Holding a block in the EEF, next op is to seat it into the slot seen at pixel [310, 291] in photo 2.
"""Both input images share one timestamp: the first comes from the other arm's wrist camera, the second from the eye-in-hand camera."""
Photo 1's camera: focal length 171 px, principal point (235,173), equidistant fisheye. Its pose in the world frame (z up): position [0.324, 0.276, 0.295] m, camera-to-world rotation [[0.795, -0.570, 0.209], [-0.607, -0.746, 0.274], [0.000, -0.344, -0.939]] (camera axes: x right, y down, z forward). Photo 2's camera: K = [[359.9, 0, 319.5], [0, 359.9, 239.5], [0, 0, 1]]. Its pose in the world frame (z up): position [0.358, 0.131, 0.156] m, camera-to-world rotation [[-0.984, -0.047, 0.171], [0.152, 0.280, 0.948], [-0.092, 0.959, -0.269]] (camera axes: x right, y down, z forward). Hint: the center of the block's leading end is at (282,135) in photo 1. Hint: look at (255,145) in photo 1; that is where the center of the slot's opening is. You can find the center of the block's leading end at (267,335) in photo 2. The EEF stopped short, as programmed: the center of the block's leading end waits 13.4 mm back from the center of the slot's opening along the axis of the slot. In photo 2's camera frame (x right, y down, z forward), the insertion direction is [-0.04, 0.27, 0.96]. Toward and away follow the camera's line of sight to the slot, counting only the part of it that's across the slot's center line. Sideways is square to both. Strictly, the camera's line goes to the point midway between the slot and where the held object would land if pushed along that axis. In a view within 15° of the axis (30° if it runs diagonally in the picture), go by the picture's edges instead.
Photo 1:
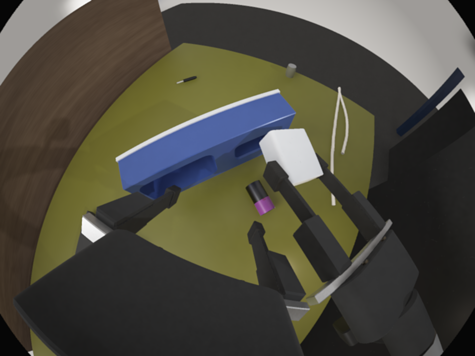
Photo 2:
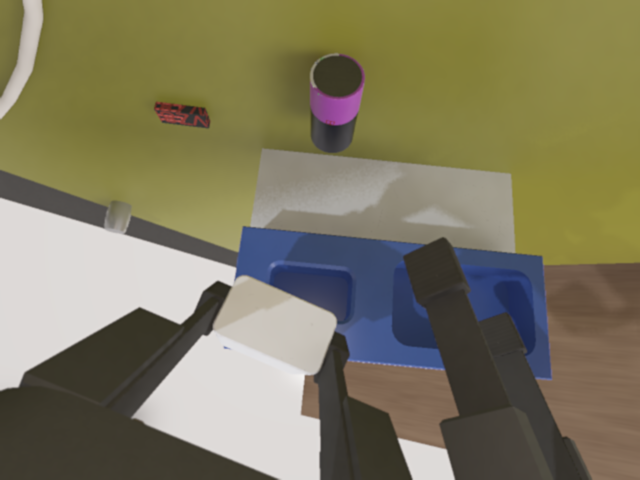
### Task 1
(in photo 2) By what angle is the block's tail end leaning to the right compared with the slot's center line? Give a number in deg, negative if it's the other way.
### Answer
10

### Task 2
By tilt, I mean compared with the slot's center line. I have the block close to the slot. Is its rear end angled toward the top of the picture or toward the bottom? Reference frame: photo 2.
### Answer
Top

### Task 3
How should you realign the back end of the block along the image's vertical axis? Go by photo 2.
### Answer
Tilt it down

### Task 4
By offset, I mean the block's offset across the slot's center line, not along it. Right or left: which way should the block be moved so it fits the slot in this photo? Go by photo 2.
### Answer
right

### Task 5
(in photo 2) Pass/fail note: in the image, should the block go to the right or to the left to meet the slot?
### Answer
To the right

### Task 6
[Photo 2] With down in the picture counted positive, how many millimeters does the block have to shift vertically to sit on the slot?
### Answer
-24.8 mm

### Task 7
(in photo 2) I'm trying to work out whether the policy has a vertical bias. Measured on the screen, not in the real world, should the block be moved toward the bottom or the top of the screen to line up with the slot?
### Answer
Top

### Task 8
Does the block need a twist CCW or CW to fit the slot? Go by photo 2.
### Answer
It needs a 17° twist CCW.

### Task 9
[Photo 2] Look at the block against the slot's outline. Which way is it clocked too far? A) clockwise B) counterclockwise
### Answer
A
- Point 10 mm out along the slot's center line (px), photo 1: (260,152)
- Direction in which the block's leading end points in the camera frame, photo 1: [-0.29, -0.93, 0.23]
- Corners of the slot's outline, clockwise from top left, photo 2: (271,262), (353,270), (350,321), (264,313)
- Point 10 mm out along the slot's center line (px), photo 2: (310,289)
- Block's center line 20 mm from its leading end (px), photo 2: (271,331)
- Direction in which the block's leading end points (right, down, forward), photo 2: [-0.21, 0.34, 0.92]
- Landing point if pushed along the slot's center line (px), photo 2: (270,335)
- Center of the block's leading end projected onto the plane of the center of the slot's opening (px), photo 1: (275,125)

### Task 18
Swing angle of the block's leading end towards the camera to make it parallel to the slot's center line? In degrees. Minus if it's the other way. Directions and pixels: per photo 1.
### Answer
-1
